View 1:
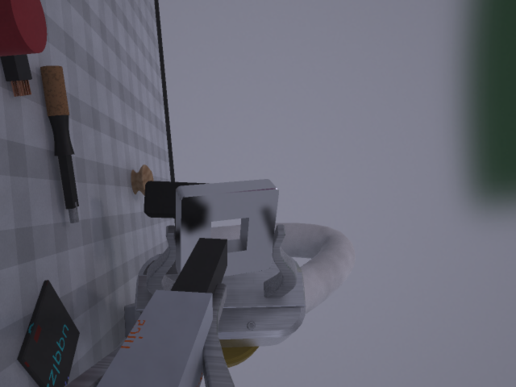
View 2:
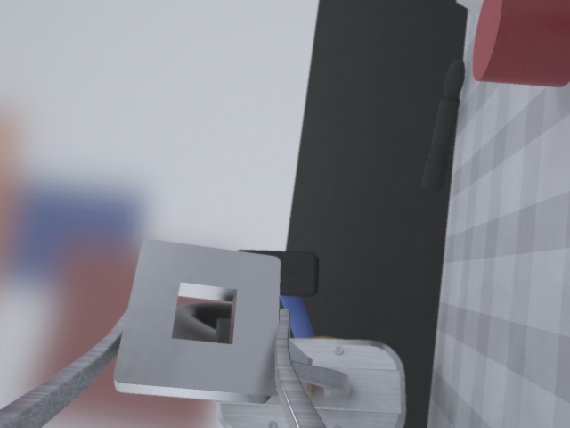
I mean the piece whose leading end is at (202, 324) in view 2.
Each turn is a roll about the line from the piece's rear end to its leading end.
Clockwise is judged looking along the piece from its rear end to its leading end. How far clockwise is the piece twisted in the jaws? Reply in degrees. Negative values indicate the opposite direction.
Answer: -2

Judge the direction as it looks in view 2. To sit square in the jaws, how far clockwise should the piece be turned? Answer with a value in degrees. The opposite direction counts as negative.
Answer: 2
